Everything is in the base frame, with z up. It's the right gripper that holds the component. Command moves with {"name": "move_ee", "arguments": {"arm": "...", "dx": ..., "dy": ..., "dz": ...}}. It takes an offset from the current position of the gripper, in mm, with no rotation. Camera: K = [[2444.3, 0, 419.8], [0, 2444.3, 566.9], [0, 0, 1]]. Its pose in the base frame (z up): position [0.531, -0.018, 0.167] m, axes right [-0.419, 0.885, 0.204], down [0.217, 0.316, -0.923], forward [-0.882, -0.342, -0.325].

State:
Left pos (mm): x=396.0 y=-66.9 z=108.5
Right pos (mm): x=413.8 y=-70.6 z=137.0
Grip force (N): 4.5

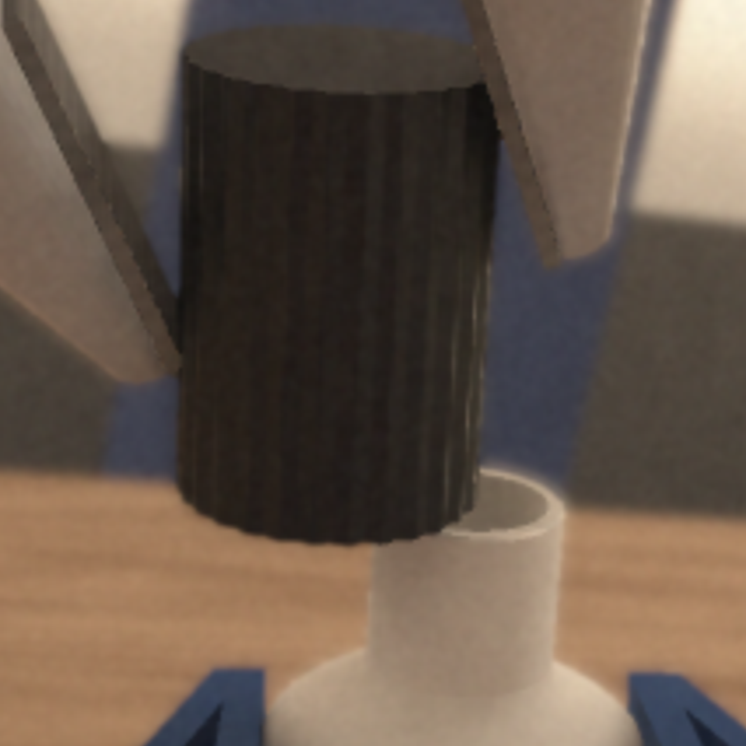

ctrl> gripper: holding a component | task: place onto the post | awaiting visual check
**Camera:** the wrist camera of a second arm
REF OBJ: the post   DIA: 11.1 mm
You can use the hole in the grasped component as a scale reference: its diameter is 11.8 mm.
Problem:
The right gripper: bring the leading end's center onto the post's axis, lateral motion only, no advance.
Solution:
{"name": "move_ee", "arguments": {"arm": "right", "dx": -8.1, "dy": 5.0, "dz": 1.6}}
